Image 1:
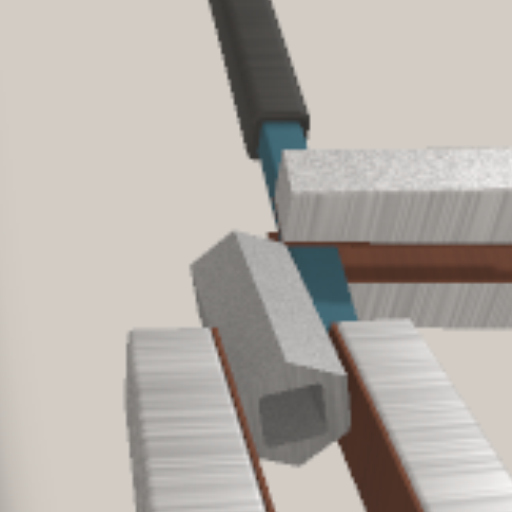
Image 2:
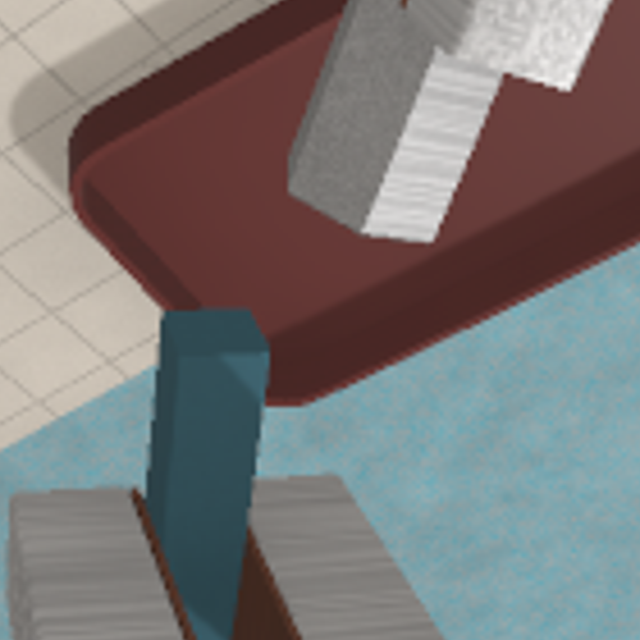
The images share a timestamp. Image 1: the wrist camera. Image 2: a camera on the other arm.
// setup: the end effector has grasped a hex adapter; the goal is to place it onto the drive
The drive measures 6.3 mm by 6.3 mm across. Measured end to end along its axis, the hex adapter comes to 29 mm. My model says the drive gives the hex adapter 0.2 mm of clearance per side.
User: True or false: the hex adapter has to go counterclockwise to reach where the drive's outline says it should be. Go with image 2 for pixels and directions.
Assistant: False.
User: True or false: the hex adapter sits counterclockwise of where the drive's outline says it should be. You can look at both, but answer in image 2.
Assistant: True.
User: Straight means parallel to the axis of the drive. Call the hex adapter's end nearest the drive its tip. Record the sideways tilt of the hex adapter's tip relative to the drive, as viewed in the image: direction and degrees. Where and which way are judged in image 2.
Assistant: Left, 15°
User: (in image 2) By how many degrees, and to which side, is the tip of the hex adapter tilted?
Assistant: 15° to the left
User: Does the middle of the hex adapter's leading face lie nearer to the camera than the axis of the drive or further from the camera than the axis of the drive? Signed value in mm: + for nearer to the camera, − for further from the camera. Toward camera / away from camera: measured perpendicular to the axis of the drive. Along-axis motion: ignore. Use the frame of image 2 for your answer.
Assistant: -19.1
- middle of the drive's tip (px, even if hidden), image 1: [333, 343]
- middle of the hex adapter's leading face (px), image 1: [241, 277]
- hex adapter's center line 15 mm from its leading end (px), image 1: [266, 344]
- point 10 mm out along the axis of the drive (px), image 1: [348, 401]
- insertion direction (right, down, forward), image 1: [-0.01, -0.63, 0.77]
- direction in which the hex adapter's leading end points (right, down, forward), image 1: [-0.04, -0.41, 0.91]
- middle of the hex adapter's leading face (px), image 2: [357, 203]
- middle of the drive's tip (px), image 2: [215, 331]
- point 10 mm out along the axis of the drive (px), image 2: [228, 197]
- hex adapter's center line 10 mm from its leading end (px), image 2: [404, 86]
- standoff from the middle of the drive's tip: 2.2 mm
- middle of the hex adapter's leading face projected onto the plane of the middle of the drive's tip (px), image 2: [354, 229]
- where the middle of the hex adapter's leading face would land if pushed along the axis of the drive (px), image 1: [238, 265]
